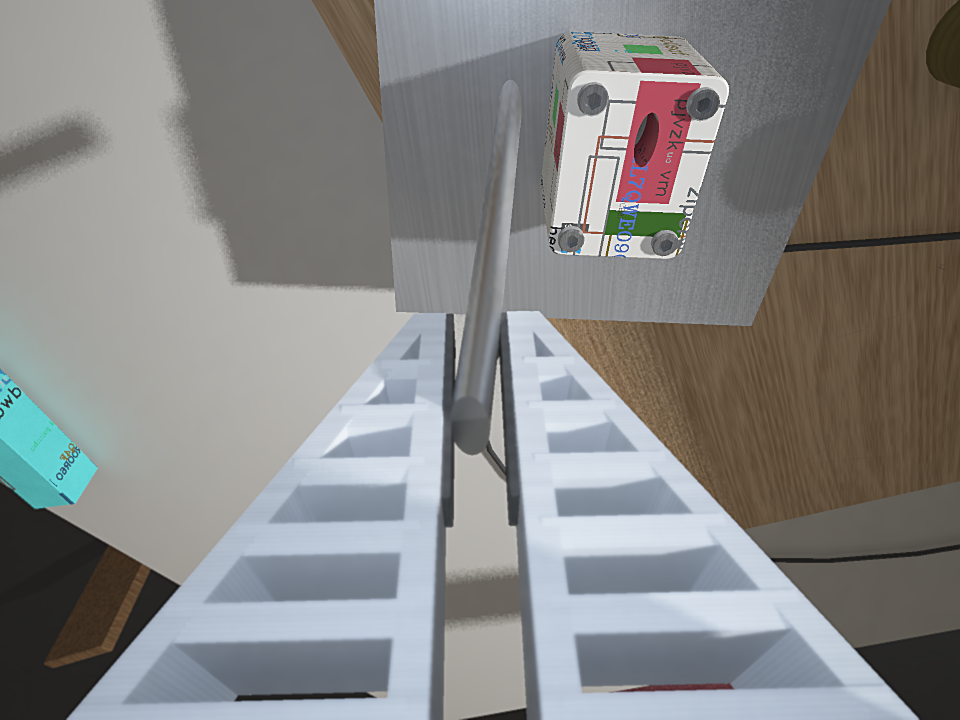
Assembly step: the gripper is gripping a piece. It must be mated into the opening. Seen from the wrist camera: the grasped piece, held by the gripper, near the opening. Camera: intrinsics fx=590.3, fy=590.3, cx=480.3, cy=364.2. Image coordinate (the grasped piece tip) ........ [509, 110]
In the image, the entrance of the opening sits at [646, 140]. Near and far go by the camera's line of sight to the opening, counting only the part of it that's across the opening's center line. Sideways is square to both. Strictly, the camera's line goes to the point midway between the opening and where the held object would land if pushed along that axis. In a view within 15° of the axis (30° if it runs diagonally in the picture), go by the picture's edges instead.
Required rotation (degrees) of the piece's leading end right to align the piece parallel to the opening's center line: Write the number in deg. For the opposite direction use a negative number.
-7

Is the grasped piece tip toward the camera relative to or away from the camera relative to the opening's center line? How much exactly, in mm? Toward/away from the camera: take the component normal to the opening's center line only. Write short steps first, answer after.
Leading end at [509, 110], opening at [646, 140]
Gap along the axis ≈ 11.9 mm
Pushed straight in, it lands at [508, 92]
Its miss has a component of 98.2 px toward the camera
Scale that way ≈ 4.38 px/mm
Offset = 98.2 / 4.38 = 22.4 mm
Answer: Toward, 22.4 mm

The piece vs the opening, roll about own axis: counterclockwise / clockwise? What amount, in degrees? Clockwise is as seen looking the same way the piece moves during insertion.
Counterclockwise, 3°

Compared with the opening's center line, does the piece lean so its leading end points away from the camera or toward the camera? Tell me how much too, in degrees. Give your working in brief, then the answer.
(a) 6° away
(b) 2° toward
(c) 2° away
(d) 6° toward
Leading end at [509, 110]
50 mm back along its center line: [489, 270]
If it were straight, that would be at [517, 229]
The difference has a component of 31.1 px away from the camera
At about 6.08 px/mm, that's 31.1 / 6.08 = 5.1 mm
Its back end leans asin(5.1 / 50) = 6° that way, so its leading end points toward the camera
Answer: d

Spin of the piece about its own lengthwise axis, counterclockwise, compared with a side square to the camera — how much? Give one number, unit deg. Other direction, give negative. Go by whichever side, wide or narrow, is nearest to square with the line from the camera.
6
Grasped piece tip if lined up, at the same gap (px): [656, 161]
